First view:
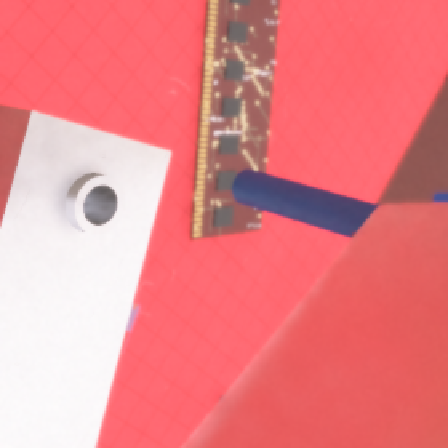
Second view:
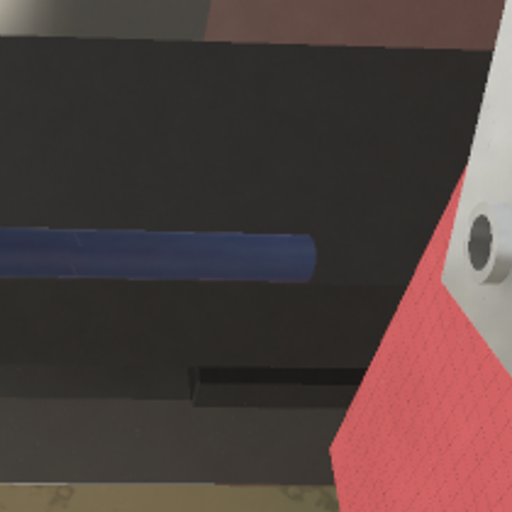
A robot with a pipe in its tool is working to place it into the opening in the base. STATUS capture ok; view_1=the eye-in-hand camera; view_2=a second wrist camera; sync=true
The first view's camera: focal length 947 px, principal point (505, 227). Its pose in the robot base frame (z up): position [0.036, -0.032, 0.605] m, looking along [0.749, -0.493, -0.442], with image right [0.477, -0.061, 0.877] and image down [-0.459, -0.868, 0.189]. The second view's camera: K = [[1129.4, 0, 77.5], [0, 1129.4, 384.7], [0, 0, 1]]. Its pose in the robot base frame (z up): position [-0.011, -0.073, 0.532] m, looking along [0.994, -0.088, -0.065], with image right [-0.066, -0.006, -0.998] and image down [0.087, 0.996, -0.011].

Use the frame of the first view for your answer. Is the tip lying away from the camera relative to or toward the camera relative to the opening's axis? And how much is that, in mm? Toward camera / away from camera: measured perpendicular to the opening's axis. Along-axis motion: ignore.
away, 14.0 mm

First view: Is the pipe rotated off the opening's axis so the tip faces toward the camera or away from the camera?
away

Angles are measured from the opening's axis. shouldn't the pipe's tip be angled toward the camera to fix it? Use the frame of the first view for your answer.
yes

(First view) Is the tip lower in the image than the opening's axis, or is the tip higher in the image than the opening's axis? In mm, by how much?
higher, 9.1 mm

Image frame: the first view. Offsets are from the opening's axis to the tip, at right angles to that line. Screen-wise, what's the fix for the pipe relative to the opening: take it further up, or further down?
Take it further down on the screen.

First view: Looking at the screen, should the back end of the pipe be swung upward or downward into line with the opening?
upward
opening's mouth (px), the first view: (100, 205)
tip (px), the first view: (246, 186)
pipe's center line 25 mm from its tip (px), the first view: (349, 217)
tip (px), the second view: (306, 258)
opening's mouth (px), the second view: (479, 242)
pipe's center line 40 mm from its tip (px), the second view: (24, 252)
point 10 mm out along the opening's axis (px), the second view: (402, 241)
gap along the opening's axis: 17.8 mm
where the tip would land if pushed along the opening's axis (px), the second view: (430, 260)
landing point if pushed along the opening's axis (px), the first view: (174, 170)
